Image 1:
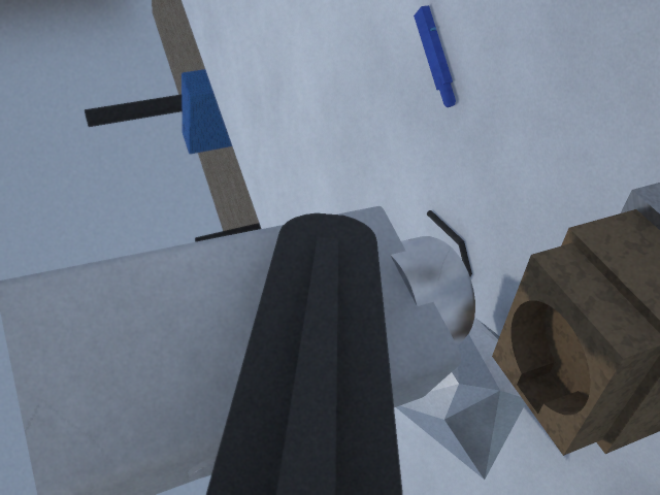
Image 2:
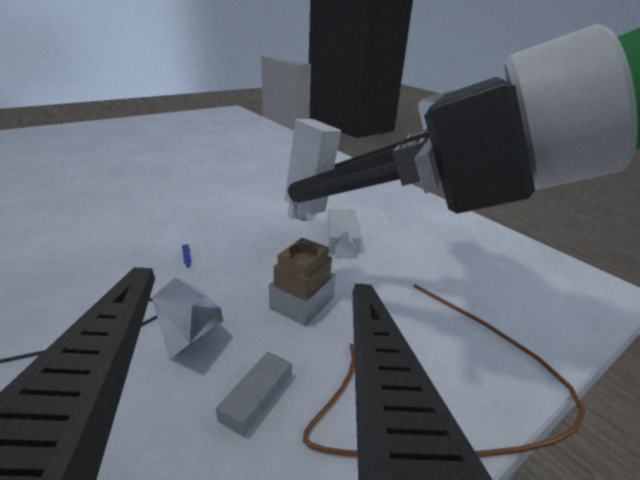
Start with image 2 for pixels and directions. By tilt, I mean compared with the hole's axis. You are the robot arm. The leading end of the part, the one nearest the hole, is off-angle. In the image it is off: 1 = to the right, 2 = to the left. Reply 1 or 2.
2

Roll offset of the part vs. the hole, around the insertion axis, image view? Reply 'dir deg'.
cw 16

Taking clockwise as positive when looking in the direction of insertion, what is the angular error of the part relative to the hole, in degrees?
16°

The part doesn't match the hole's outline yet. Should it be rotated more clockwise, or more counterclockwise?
It should be rotated more counterclockwise.

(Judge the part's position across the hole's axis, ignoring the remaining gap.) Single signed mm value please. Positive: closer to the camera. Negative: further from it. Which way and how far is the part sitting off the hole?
-17.6

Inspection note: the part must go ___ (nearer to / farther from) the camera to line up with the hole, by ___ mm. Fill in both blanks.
Nearer to, 17.6 mm

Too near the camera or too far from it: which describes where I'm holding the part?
Too far from it.

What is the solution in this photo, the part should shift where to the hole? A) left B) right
B

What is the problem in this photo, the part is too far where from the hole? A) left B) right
A

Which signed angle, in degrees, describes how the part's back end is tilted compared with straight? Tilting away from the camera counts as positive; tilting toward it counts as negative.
+3°

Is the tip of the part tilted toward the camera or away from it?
toward

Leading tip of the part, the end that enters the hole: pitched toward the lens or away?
Toward the lens
